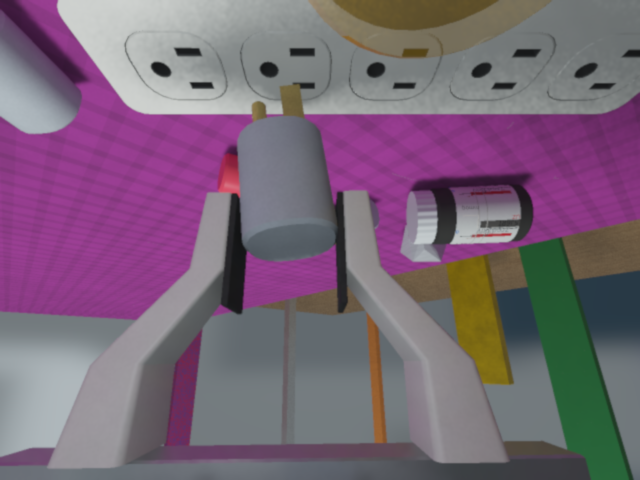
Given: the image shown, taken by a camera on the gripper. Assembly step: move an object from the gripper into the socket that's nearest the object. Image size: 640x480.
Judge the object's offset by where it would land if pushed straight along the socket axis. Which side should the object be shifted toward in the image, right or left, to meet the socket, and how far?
Right, 3.2 mm
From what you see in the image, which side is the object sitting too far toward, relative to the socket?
The left
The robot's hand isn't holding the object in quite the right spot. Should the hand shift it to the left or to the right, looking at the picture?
It should shift it to the right.
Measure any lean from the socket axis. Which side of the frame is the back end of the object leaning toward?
Right
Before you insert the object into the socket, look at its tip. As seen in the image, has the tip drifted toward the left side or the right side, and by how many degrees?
The left side, 6.9 degrees
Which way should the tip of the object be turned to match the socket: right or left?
Right
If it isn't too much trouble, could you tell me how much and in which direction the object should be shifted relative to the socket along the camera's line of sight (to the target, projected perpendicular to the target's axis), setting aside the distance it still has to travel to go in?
6.7 mm toward the camera
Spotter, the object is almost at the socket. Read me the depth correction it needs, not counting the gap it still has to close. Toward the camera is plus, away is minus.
+6.7 mm
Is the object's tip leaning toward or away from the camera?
It's leaning away from the camera.
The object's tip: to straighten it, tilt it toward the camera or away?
Toward, by 3.6°.
